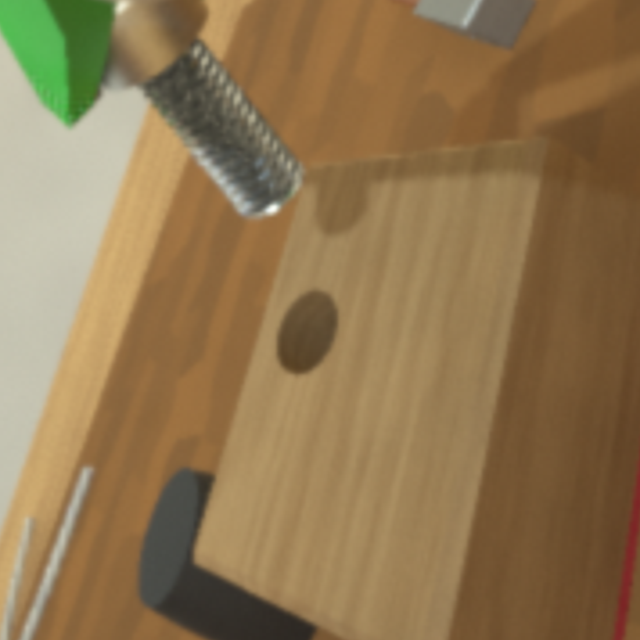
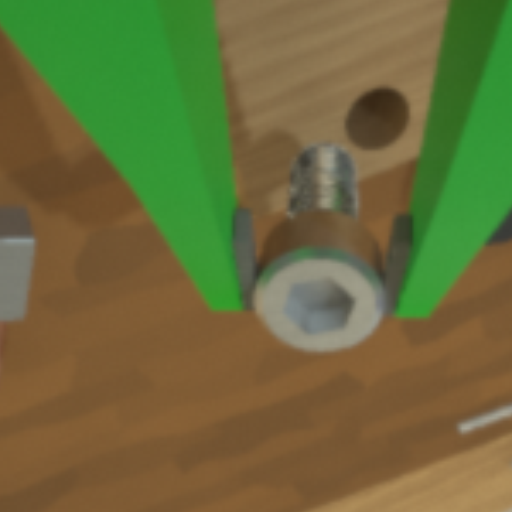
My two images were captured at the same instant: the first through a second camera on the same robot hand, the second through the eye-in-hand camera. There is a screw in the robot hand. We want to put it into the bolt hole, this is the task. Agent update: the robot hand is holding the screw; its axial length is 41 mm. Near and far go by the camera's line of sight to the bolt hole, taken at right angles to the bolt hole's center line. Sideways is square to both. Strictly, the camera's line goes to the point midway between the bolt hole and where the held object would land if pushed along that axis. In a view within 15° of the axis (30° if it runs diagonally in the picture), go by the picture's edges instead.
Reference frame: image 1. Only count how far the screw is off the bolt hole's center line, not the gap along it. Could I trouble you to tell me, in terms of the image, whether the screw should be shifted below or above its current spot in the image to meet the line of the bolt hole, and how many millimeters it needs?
Below, 16.3 mm

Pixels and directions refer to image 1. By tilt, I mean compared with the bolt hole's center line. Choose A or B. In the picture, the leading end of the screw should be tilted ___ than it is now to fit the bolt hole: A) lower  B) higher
B

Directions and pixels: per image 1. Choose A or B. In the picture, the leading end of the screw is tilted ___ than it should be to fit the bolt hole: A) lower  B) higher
A

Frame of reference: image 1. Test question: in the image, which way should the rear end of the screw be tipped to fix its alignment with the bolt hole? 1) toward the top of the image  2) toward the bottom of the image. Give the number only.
2
